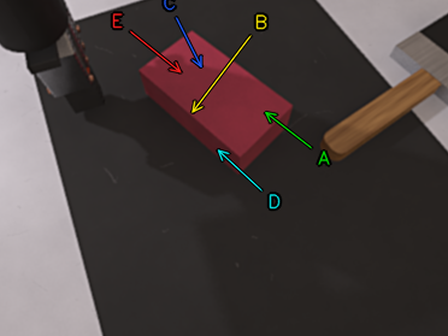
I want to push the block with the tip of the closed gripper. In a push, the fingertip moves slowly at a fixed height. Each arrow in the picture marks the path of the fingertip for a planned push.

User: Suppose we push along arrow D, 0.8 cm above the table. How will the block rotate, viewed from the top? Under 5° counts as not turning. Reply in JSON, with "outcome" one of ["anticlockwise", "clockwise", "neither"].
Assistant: {"outcome": "clockwise"}
